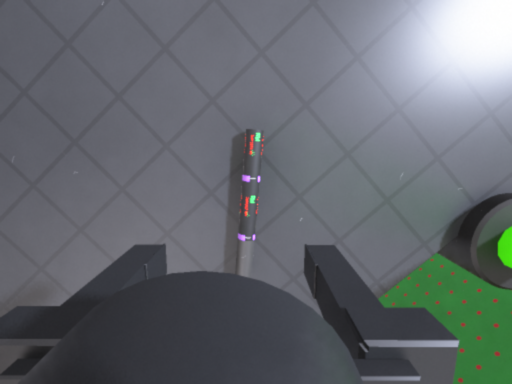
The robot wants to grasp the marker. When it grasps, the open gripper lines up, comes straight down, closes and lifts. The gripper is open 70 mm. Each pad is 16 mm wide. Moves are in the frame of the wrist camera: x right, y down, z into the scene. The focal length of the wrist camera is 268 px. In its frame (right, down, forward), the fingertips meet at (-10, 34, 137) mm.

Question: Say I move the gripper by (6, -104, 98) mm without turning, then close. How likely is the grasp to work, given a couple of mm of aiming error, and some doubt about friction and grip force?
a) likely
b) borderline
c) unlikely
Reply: c
